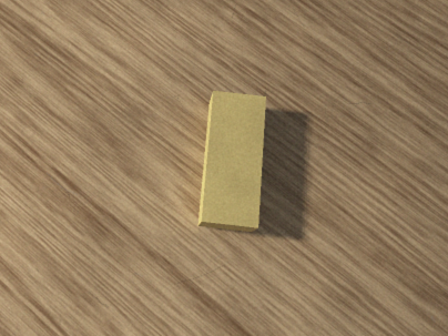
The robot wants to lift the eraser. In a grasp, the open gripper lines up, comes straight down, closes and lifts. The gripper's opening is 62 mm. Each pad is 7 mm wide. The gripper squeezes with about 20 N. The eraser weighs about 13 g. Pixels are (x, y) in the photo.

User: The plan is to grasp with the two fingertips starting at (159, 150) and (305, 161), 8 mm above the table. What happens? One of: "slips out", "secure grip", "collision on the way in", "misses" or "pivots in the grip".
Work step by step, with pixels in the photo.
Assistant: Way in: clear.
The fingers overlap it by 5 mm from their tips.
Width at the pads: 22 mm
Once gripped, the pads press on it head-on.
Weight: about 13 g
Center of mass: (232, 160), 2 mm horizontally from the middle of where it's gripped
The pads can hold that.
Answer: secure grip
